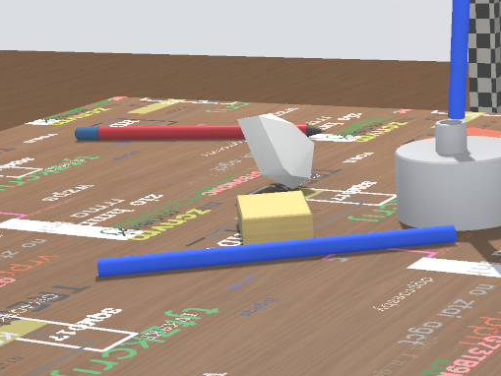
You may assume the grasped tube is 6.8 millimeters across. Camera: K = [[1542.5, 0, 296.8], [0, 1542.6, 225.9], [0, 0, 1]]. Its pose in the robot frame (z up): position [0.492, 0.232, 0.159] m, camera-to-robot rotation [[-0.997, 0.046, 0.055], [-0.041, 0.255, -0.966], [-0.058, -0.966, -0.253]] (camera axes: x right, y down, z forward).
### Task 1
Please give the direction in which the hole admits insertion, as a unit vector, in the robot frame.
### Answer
[0.00, 0.00, -1.00]

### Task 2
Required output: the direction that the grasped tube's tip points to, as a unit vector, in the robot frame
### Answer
[0.06, -0.16, -0.99]

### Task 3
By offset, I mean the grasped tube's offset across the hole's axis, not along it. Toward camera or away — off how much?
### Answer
3.6 mm toward the camera.

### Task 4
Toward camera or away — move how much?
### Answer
3.6 mm away from the camera.

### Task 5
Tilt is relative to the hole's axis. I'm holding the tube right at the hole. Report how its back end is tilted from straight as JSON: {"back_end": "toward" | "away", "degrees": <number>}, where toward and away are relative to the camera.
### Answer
{"back_end": "toward", "degrees": 9}

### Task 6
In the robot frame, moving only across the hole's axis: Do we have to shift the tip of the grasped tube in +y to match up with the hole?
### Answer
No

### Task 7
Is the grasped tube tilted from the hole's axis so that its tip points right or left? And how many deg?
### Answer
4° left
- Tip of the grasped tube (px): (456, 116)
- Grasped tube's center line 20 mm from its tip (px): (458, 68)
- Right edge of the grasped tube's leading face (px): (464, 117)
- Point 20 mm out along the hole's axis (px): (448, 72)
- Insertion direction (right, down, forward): [0.06, 0.97, 0.25]
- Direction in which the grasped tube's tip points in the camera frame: [0.00, 0.91, 0.40]
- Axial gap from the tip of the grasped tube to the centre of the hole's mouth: 2.7 mm
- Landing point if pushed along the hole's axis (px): (456, 123)
